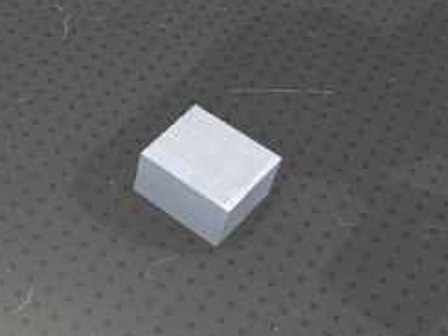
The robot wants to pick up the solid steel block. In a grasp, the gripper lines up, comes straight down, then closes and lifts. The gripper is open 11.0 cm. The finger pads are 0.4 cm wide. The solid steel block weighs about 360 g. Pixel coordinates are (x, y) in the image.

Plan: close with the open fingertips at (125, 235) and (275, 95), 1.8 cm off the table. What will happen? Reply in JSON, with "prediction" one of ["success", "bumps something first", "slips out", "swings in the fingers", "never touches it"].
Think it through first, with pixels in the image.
Way in: clear.
The fingers overlap it by 0.8 cm from their tips.
Width at the pads: 3.9 cm
Once gripped, the pads press on it head-on.
Weight: about 360 g
Center of mass: (205, 174), 0.3 cm horizontally from the middle of where it's gripped
The pads can hold that.
Answer: {"prediction": "success"}
